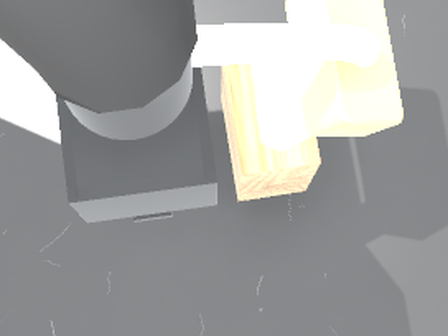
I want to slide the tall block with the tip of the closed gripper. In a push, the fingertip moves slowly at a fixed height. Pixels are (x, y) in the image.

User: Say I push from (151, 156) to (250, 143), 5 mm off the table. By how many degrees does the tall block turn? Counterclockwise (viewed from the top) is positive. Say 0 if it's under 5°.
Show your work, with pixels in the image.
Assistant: In the image, it goes mostly right.
The center of mass is at (266, 127). Projected to the push's height, it's at (263, 141).
The push's line passes through the center of mass.
Pushing right, through the center of mass, slides it with almost no turn.
Answer: 0
